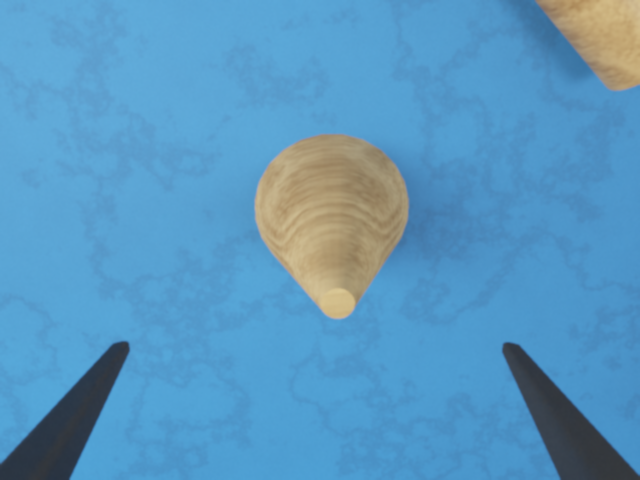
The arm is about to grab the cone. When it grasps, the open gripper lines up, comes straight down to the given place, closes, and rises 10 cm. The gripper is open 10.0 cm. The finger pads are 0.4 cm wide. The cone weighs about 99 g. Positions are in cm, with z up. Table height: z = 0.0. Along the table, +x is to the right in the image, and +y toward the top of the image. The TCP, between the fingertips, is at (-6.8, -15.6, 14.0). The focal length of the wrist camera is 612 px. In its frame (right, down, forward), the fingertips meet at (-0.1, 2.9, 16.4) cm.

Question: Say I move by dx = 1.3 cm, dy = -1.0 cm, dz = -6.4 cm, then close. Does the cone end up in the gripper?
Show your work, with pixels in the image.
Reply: Open fingertips: (217, 277) and (485, 277)
Their height above the table: 7.5 cm
Way in: clear.
The fingers overlap it by 2.1 cm from their tips.
Width at the pads: 2.4 cm
Once gripped, the pads press on it about 20° from head-on.
Weight: about 99 g
Center of mass: (333, 231), 0.0 cm horizontally from the middle of where it's gripped
The pads can hold that.
Answer: Yes

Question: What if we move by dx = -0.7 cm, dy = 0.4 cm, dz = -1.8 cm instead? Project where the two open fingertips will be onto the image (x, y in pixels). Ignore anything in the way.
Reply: (120, 301) and (462, 302)

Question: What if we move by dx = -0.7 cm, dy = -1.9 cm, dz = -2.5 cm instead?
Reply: (136, 356) and (450, 356)

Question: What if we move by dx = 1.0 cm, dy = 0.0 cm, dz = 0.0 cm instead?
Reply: (165, 346) and (538, 347)

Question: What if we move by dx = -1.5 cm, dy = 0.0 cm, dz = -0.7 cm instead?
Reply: (83, 333) and (441, 334)

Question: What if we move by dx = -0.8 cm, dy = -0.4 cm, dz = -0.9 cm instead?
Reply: (112, 341) and (464, 341)

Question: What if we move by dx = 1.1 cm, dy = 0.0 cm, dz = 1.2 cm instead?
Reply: (159, 372) and (559, 373)

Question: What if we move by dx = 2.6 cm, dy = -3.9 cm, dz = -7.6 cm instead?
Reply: (258, 328) and (503, 329)
